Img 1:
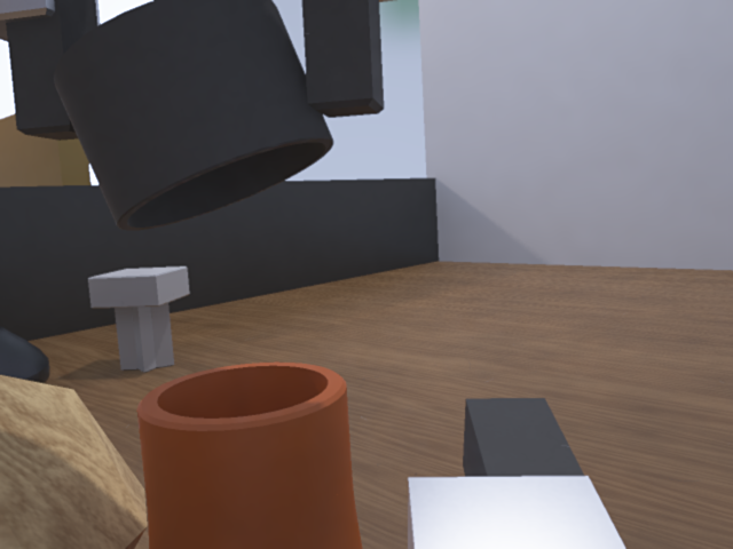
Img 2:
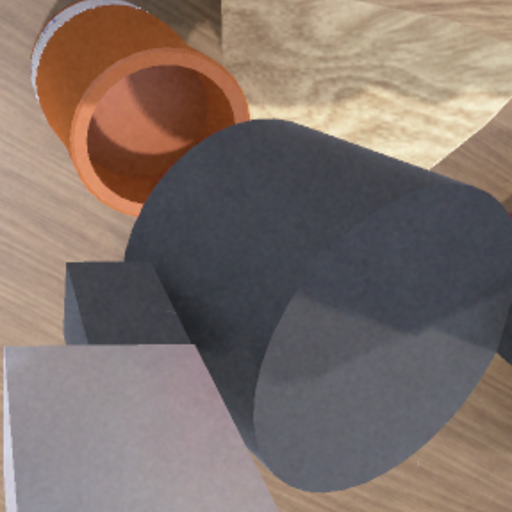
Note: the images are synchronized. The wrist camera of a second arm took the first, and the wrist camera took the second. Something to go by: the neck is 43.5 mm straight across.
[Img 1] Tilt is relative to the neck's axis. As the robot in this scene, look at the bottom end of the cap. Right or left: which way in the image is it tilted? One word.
right
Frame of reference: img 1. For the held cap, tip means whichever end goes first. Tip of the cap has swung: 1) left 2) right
2
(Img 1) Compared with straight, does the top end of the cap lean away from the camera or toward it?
away
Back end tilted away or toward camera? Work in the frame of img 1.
away
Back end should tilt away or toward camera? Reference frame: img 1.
toward
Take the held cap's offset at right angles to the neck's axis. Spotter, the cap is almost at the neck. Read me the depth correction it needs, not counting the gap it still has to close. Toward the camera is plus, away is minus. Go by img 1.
+6.9 mm
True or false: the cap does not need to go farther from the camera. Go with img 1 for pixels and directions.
True
